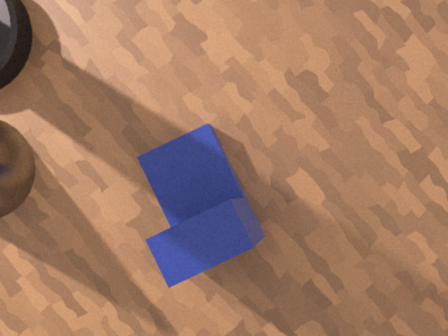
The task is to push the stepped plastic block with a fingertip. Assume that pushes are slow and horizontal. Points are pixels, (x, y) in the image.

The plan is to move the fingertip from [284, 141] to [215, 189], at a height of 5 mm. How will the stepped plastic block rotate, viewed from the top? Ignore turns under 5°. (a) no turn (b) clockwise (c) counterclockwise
c
